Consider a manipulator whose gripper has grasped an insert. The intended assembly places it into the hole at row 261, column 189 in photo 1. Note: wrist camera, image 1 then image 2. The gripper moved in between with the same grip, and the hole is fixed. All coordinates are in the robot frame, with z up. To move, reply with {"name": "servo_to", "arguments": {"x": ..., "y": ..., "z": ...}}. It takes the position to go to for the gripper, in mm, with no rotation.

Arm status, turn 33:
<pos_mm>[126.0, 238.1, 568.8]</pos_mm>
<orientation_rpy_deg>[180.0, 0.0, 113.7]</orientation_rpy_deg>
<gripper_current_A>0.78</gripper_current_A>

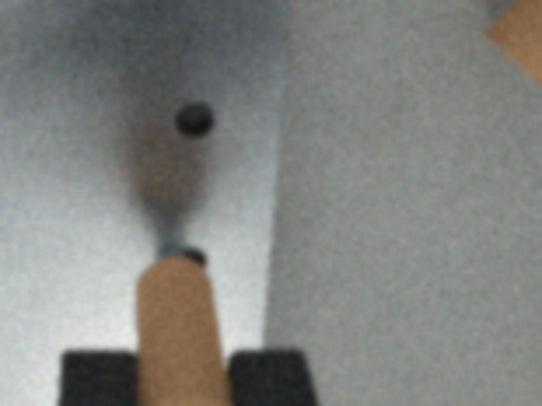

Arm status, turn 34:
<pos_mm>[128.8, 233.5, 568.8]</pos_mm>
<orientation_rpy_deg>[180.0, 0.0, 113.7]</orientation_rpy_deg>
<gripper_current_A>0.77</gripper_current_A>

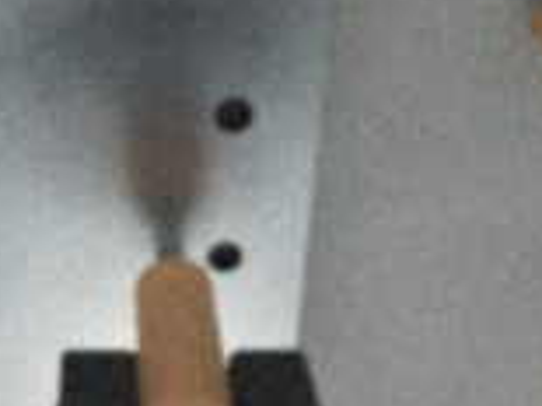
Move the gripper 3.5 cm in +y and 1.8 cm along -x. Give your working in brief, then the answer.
Now at [128.8, 233.5, 568.8]
Move by [-18.0, 35.0, 0.0]
x: 128.8 - 18.0 = 110.8
y: 233.5 + 35.0 = 268.5
z: 568.8 + 0.0 = 568.8
Final answer: {"name": "servo_to", "arguments": {"x": 110.8, "y": 268.5, "z": 568.8}}
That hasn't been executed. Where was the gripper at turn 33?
[126.0, 238.1, 568.8]
